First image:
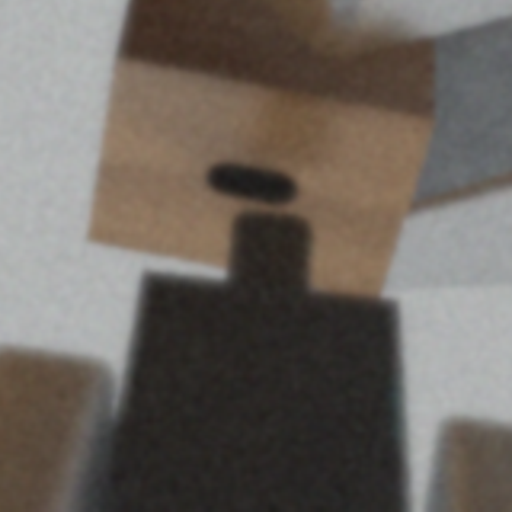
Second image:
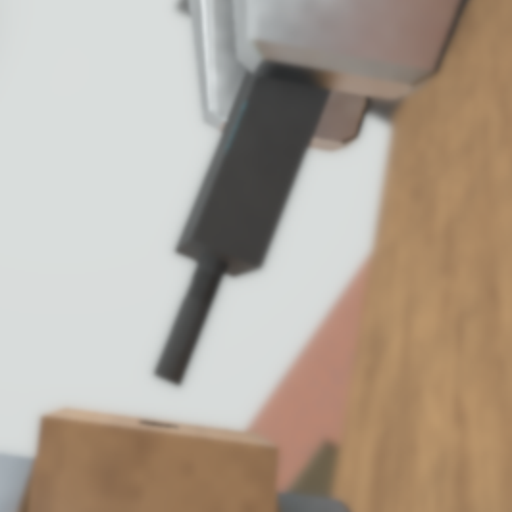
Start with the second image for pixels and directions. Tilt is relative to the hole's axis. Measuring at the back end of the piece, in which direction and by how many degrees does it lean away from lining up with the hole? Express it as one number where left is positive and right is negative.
-17°
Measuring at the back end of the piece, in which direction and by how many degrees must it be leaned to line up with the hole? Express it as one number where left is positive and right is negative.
+17°
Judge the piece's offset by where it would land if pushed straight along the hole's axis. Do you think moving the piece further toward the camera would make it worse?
Yes
